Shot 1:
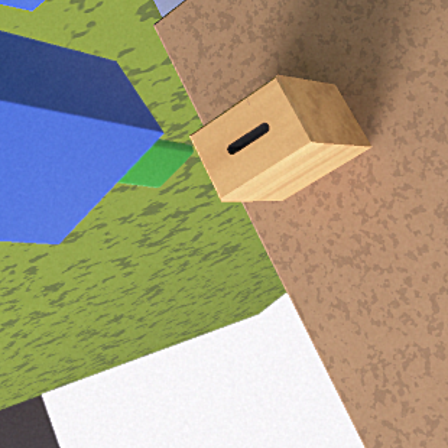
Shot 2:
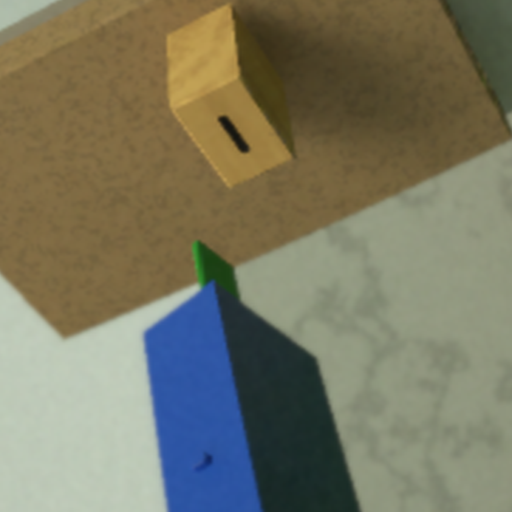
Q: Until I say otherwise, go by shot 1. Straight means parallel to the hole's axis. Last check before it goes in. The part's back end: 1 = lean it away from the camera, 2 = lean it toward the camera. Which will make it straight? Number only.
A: 2
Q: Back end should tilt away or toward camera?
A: toward
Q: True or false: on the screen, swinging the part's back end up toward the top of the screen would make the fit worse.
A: True
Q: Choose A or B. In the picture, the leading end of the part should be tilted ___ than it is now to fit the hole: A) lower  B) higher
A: B
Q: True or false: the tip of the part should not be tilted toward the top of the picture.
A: False
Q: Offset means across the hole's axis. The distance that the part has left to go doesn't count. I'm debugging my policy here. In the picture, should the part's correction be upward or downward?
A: Upward
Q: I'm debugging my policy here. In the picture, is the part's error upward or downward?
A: Downward
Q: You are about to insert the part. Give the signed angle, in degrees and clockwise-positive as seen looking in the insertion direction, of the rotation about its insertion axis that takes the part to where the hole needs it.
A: +12°
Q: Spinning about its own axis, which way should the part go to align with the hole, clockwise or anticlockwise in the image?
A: It should go clockwise.
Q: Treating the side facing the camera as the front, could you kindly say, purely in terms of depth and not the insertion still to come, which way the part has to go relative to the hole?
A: Toward the back
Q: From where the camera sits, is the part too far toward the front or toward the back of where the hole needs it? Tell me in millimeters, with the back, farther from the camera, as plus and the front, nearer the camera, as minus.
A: -2.5 mm
